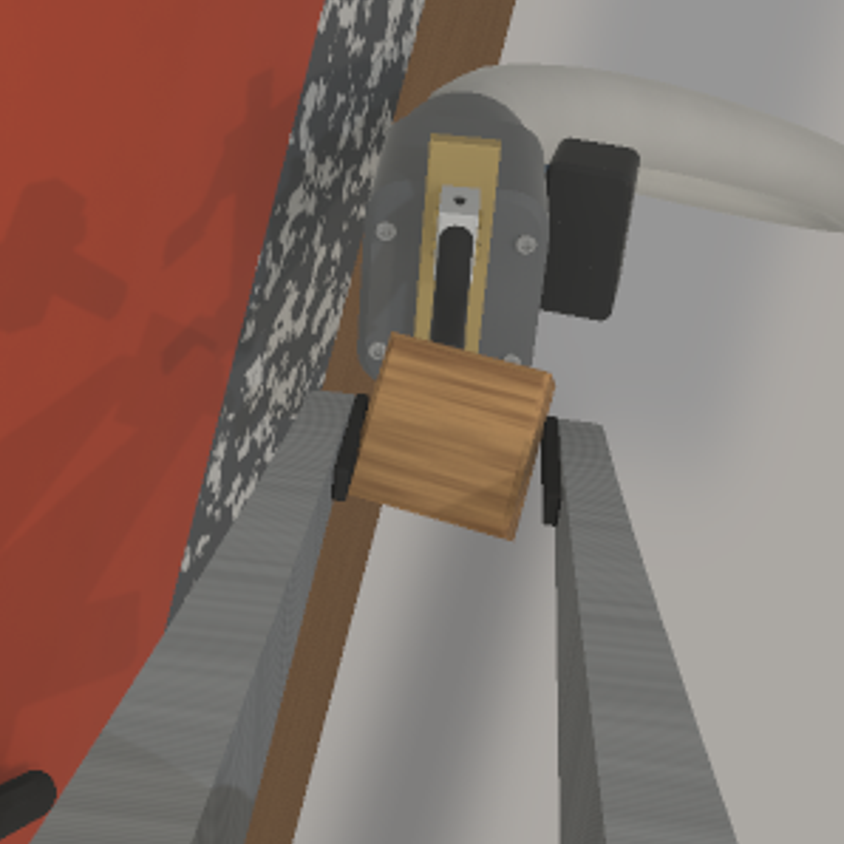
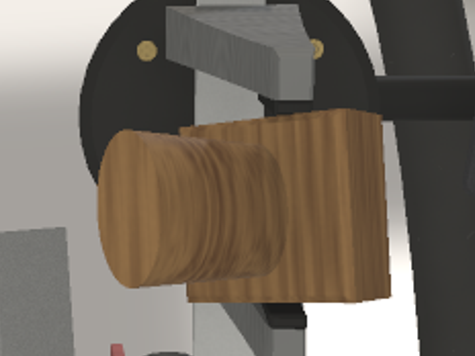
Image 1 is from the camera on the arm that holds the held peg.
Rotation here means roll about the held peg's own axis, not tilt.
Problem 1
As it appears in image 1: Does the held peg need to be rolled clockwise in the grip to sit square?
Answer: No
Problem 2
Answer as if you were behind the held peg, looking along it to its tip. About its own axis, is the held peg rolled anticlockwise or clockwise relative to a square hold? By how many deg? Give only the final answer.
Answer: Clockwise, 9.3°
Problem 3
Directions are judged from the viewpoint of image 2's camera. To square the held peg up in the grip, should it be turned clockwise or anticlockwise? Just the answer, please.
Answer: Clockwise
